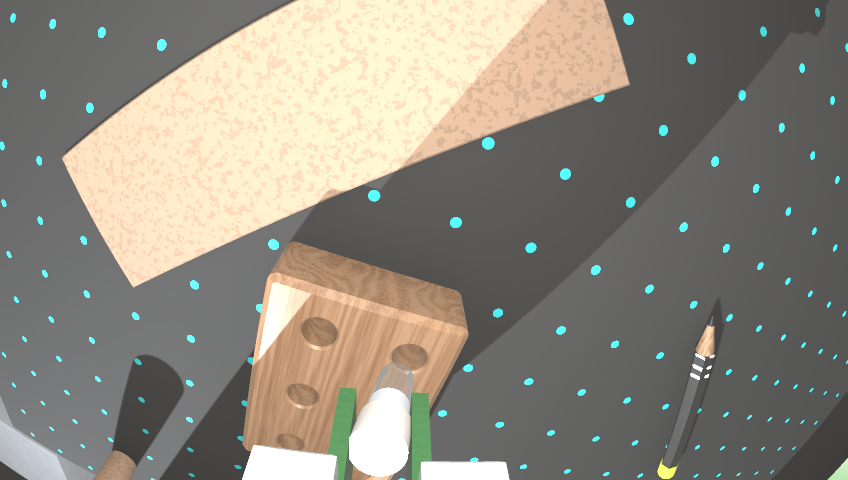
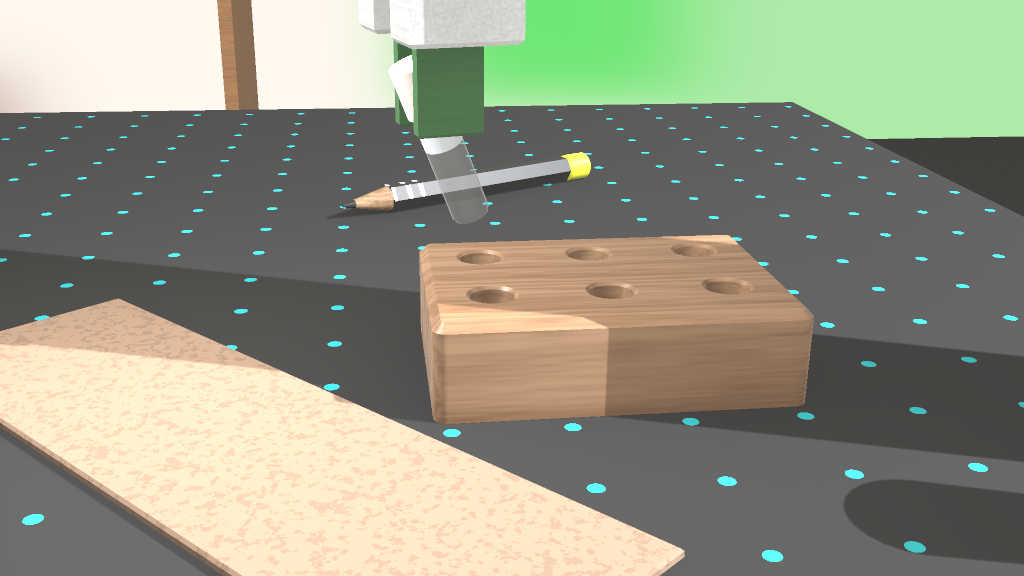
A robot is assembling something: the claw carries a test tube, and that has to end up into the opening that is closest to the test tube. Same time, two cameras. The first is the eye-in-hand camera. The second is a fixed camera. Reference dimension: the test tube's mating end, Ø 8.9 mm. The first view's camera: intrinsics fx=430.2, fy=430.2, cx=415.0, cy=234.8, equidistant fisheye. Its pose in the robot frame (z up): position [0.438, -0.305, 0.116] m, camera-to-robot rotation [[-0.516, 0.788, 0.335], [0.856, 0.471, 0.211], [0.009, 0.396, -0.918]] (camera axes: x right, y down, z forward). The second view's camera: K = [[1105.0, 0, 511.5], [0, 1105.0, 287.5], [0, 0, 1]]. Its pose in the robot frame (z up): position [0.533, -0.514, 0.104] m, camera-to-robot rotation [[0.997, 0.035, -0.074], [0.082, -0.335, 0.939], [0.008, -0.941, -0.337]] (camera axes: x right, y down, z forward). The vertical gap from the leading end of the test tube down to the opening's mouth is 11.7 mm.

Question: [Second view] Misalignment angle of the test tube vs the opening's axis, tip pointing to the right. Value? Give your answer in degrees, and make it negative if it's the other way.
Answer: +19
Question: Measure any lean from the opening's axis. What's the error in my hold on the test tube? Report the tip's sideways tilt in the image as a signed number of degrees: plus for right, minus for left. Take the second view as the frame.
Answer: 19°
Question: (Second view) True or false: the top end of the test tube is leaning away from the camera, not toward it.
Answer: False
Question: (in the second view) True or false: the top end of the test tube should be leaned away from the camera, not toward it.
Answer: True
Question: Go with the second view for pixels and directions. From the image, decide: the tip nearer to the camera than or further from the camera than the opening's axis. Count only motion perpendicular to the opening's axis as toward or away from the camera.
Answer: nearer
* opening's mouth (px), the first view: [409, 359]
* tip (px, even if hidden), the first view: [396, 377]
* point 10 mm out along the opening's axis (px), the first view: [409, 383]
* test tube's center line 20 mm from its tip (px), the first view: [388, 408]
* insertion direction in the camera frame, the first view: [-0.01, -0.40, 0.92]
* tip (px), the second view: [471, 214]
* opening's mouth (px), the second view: [480, 256]
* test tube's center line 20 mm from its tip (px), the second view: [441, 139]
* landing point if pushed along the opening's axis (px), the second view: [471, 262]
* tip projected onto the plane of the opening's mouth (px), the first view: [397, 349]
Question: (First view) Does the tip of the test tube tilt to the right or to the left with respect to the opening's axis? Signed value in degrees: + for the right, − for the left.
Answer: +4
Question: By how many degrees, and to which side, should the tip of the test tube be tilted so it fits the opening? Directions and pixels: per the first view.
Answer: 4° to the left
